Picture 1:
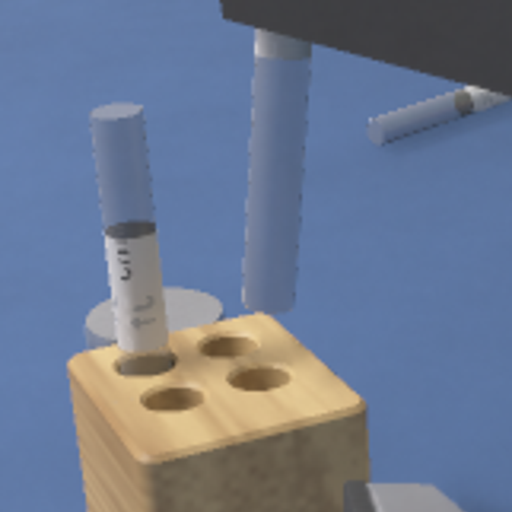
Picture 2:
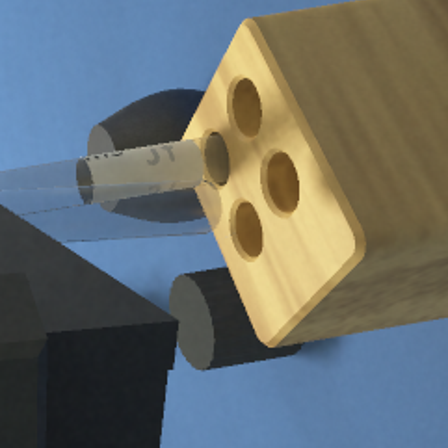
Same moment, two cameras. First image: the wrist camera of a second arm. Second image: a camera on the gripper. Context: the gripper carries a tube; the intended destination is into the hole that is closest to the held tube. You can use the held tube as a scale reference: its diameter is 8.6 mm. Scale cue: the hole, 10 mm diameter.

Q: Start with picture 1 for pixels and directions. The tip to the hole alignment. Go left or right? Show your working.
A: Tip at (268, 306), hole at (260, 376)
Gap along the axis ≈ 13.2 mm
Pushed straight in, it lands at (274, 380)
Its miss has a component of 13.2 px right
Scale that way ≈ 6.05 px/mm
Offset = 13.2 / 6.05 = 2.2 mm
=> left

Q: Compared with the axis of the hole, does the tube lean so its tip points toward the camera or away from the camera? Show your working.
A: If it were straight, the tube would be seen about 67° from end-on
It's seen about 73° from end-on
Its tail end leans 73 - 67 = 6° away from the camera, so its tip points toward the camera
=> toward

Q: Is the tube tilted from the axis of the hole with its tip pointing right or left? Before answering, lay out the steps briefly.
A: Tip at (268, 306)
30 mm back along its center line: (279, 121)
If it were straight, that would be at (253, 126)
The difference has a component of 25.9 px right
At about 6.49 px/mm, that's 25.9 / 6.49 = 4.0 mm
Its tail end leans asin(4.0 / 30) = 8° that way, so its tip points left
=> left

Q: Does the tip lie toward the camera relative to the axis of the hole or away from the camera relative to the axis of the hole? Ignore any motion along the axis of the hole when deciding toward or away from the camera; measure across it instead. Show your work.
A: Picture 1: tip at (268, 306), hole at (260, 376)
Picture 2: tip at (207, 206), hole at (279, 183)
Let g be the gap along the axis, d the offset away from picture 1's camera, and s the offset to the right in picture 1
s ≈ 2.2 mm
In picture 1 it looks 11.1 mm out along the axis: 0.91 g + 0.42 d = 11.1
In picture 2 it looks 1.8 mm across the axis (down is positive): -0.99 d - 0.14 s = 1.8
Solving: g = 13.2 mm, d = -2.1 mm
=> toward
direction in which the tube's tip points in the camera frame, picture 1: [-0.05, 0.93, 0.35]
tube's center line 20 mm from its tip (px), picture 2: (87, 213)
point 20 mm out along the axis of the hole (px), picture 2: (157, 203)
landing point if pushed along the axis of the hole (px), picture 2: (289, 192)

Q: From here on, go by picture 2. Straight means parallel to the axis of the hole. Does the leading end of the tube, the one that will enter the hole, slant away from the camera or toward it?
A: away

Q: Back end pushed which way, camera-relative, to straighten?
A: Away from the camera.
